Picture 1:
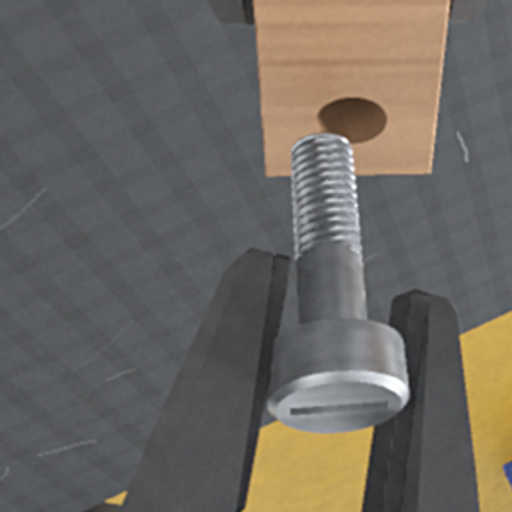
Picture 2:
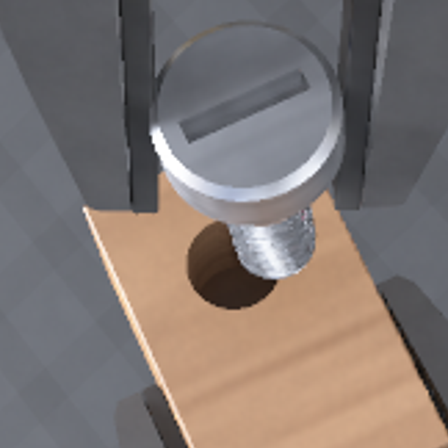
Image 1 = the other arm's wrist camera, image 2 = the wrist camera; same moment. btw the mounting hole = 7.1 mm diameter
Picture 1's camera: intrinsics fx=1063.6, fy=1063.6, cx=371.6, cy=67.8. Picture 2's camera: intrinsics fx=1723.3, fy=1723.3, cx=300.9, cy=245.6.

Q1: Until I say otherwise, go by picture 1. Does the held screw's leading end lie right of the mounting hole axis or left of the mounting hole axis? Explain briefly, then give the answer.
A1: Tip at [321, 149], mounting hole at [351, 121]
Gap along the axis ≈ 4.4 mm
Pushed straight in, it lands at [320, 115]
Its miss has a component of 30.7 px left
Scale that way ≈ 10.14 px/mm
Offset = 30.7 / 10.14 = 3.0 mm
Answer: Left
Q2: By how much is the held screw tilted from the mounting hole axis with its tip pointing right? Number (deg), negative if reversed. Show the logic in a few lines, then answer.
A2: Tip at [321, 149]
20 mm back along its center line: [334, 344]
If it were straight, that would be at [323, 337]
The difference has a component of 10.4 px right
At about 12.06 px/mm, that's 10.4 / 12.06 = 0.9 mm
Its tail end leans asin(0.9 / 20) = 3° that way, so its tip points left
Answer: -3
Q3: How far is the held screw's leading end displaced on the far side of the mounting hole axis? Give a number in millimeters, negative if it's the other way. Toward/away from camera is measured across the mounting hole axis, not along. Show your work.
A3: Picture 1: tip at [321, 149], mounting hole at [351, 121]
Picture 2: tip at [276, 241], mounting hole at [233, 263]
Let g be the gap along the axis, d the offset away from picture 1's camera, and s the offset to the right in picture 1
s ≈ -3.0 mm
In picture 1 it looks 2.6 mm out along the axis: 0.76 g + 0.65 d + 0.01 s = 2.6
In picture 2 it looks 1.2 mm out along the axis: 0.26 g + 0.91 d - 0.33 s = 1.2
Solving: g = 4.3 mm, d = -1.0 mm
Answer: -1.0
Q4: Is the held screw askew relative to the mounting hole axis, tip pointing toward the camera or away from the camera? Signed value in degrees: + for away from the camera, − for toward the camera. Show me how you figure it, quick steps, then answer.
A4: If it were straight, the held screw would be seen about 51° from end-on
It's seen about 54° from end-on
Its tail end leans 54 - 51 = 3° away from the camera, so its tip points toward the camera
Answer: -3
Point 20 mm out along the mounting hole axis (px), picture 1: [358, 296]
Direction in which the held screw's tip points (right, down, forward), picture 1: [-0.09, -0.76, 0.64]
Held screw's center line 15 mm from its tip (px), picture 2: [259, 169]
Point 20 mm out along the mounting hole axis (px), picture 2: [224, 180]
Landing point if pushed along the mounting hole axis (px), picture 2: [276, 257]
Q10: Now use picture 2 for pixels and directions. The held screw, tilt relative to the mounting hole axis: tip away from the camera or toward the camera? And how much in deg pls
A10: 2° toward
